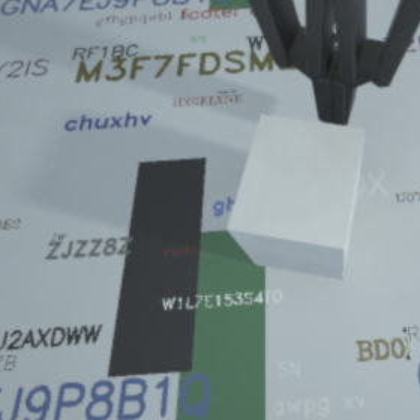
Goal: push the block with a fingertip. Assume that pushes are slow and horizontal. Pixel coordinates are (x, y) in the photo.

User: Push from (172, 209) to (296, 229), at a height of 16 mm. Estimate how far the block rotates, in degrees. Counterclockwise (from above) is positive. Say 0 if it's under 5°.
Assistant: 22
